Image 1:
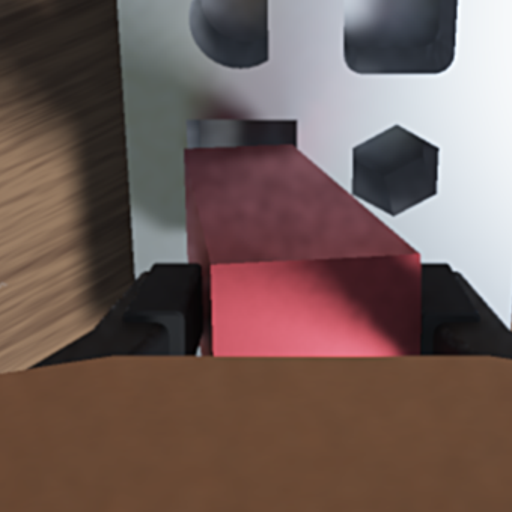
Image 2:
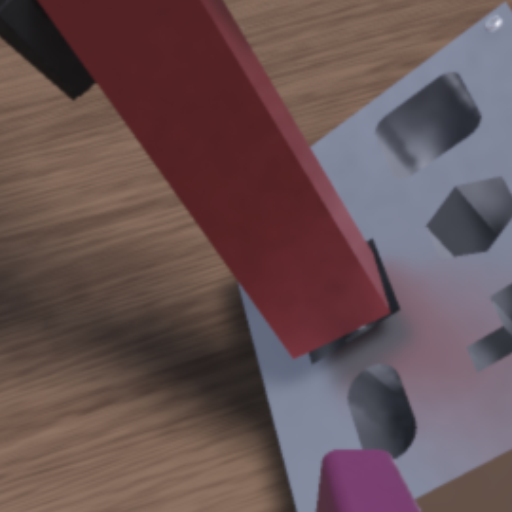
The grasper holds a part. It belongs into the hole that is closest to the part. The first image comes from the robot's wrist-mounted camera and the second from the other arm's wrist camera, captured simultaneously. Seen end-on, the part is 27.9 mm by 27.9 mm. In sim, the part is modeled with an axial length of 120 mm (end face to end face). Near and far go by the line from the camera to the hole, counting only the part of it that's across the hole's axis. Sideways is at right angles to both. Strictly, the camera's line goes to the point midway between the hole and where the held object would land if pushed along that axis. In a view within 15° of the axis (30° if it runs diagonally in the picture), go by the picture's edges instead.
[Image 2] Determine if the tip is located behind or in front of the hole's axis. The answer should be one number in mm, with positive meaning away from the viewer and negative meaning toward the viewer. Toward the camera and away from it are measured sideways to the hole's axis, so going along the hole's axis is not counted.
-5.0
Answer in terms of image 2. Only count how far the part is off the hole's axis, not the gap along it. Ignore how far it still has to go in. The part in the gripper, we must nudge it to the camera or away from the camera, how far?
Away from the camera, 5.0 mm.
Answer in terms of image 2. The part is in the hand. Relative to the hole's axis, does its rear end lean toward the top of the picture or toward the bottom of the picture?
Up
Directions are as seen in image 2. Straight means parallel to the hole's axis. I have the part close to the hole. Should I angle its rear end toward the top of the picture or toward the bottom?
Bottom
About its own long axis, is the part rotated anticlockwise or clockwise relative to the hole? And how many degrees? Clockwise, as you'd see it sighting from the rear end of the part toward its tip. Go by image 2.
0°
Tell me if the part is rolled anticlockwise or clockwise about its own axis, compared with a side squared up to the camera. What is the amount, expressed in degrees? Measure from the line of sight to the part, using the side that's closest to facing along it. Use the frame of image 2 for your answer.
Clockwise, 12°
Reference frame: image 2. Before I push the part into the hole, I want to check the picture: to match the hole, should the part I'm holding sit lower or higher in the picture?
higher
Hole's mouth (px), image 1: (242, 171)
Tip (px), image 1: (239, 200)
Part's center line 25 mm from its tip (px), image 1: (249, 219)
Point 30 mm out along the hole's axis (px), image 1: (235, 217)
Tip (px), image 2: (333, 305)
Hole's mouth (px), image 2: (342, 300)
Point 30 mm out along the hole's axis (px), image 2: (280, 245)
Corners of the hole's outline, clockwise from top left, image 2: (290, 292), (372, 237), (400, 309), (312, 364)
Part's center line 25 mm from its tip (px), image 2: (290, 238)
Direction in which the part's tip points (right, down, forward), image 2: [0.55, 0.62, 0.56]
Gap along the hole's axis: 6.2 mm
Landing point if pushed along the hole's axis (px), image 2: (345, 316)
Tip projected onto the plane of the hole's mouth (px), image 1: (241, 191)
